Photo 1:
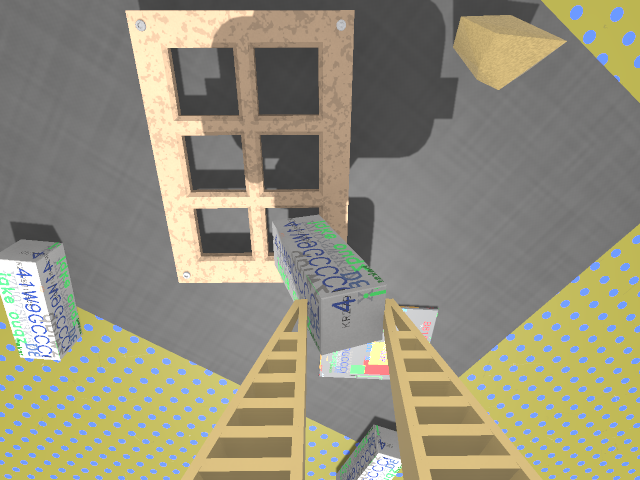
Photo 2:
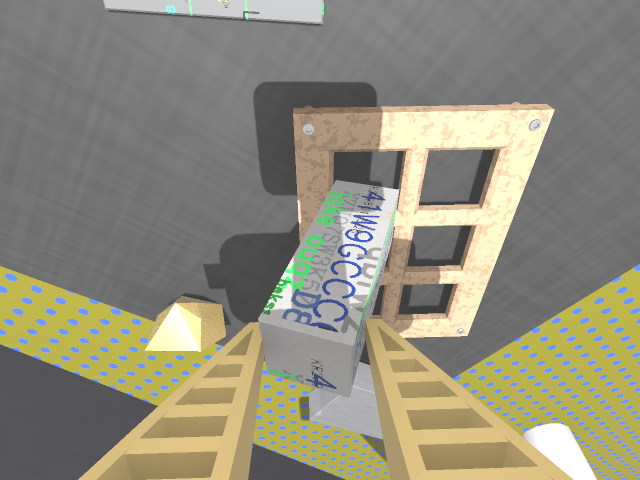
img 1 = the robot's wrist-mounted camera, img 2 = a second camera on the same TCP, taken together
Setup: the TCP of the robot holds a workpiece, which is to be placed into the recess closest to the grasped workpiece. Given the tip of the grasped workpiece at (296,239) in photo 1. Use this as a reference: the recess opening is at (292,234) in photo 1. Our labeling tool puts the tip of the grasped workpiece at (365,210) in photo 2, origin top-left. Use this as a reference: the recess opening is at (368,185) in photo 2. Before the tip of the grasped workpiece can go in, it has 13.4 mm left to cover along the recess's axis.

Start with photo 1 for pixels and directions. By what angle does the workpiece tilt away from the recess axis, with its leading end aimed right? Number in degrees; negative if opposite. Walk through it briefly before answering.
Leading end at (296,239)
50 mm back along its center line: (332,290)
If it were straight, that would be at (290,296)
The difference has a component of 42.0 px right
At about 2.58 px/mm, that's 42.0 / 2.58 = 16.3 mm
Its tail end leans asin(16.3 / 50) = 19° that way, so its leading end points left
Answer: -19
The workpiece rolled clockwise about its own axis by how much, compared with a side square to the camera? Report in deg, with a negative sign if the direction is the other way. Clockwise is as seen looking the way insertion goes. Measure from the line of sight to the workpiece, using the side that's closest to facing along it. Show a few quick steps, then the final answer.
Across its leading end, its midline runs from (273,243) to (318,236)
Square to the camera, that would run from (276,253) to (315,225)
So it's rolled about 30° clockwise
Answer: 30
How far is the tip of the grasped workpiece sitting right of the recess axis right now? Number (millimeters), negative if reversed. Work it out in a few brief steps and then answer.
Leading end at (296,239), recess at (292,234)
Gap along the axis ≈ 13.4 mm
Pushed straight in, it lands at (297,228)
Its miss has a component of 4.1 px right
Scale that way ≈ 1.86 px/mm
Offset = 4.1 / 1.86 = 2.2 mm
Answer: 2.2
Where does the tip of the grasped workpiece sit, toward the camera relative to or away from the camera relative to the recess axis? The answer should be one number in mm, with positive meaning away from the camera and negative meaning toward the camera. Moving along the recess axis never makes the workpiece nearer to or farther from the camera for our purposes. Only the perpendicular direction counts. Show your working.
Photo 1: leading end at (296,239), recess at (292,234)
Photo 2: leading end at (365,210), recess at (368,185)
Let g be the gap along the axis, d the offset away from photo 1's camera, and s the offset to the right in photo 1
s ≈ 2.2 mm
In photo 1 it looks 2.4 mm out along the axis: 0.43 g + 0.9 d - 0.01 s = 2.4
In photo 2 it looks 9.1 mm out along the axis: 0.53 g - 0.78 d - 0.35 s = 9.1
Solving: g = 13.3 mm, d = -3.6 mm
Answer: -3.6
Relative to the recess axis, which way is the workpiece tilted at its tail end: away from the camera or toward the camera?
Toward
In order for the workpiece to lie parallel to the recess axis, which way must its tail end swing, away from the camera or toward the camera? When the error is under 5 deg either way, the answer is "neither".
neither
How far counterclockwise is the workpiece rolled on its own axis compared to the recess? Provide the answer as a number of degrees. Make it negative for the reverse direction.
0
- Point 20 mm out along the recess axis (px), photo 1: (290,251)
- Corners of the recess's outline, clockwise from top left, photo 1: (264,209), (319,209), (319,257), (267,257)
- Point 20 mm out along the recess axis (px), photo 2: (374,213)
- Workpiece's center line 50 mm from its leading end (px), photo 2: (328,303)
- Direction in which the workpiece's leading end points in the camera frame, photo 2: [0.30, -0.60, 0.74]
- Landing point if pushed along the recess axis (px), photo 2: (361,192)
